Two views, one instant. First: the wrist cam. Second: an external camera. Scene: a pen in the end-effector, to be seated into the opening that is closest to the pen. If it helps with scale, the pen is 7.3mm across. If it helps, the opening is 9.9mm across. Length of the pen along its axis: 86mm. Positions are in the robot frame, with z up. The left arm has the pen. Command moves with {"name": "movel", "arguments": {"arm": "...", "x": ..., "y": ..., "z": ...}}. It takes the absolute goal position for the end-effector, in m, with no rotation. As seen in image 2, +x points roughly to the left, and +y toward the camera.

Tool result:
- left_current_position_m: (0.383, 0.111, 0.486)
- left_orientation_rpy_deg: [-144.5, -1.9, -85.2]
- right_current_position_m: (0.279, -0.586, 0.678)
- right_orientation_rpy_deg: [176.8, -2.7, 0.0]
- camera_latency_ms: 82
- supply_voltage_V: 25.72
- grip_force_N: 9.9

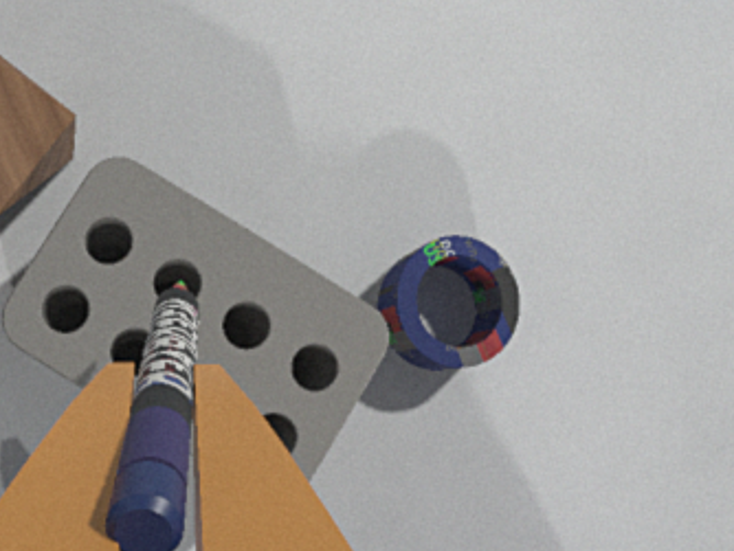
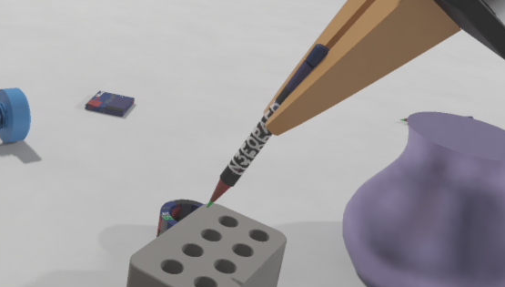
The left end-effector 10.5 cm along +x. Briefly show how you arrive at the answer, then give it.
Now at (0.383, 0.111, 0.486)
Move by (0.105, 0.000, 0.000)
x: 0.383 + 0.105 = 0.488
y: 0.111 + 0.000 = 0.111
z: 0.486 + 0.000 = 0.486
Final answer: {"name": "movel", "arguments": {"arm": "left", "x": 0.488, "y": 0.111, "z": 0.486}}

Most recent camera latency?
82 ms
